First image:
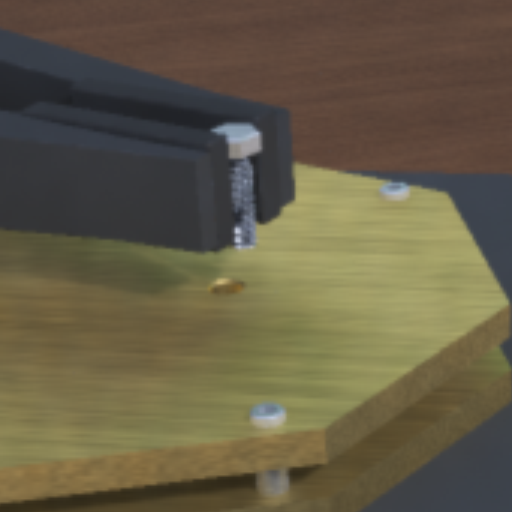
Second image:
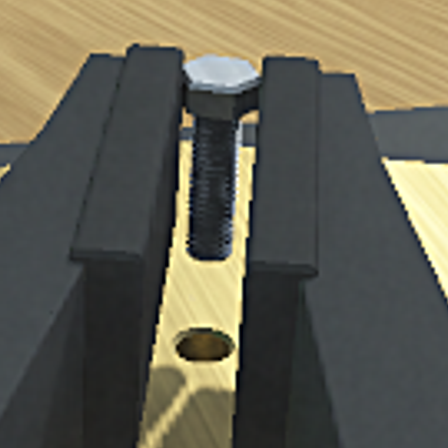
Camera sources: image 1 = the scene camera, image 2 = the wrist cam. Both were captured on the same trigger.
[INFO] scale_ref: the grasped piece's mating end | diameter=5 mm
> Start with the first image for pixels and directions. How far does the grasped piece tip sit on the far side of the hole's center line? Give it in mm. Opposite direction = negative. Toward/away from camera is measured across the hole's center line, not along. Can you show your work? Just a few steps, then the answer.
The first image: leading end at [242, 244], hole at [226, 286]
The second image: leading end at [209, 251], hole at [202, 345]
Let g be the gap along the axis, d the offset away from the first image's camera, and s the offset to the right in the first image
s ≈ 3.3 mm
In the first image it looks 6.9 mm out along the axis: 0.92 g + 0.4 d = 6.9
In the second image it looks 0.1 mm across the axis (right is positive): -0.81 d - 0.59 s = 0.1
Solving: g = 8.6 mm, d = -2.5 mm
Final answer: -2.5
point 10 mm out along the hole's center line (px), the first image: [222, 233]
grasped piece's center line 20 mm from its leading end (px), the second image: [219, 75]
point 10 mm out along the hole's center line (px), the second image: [207, 261]
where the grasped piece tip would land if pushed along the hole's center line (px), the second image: [204, 322]
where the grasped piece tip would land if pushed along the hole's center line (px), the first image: [246, 290]
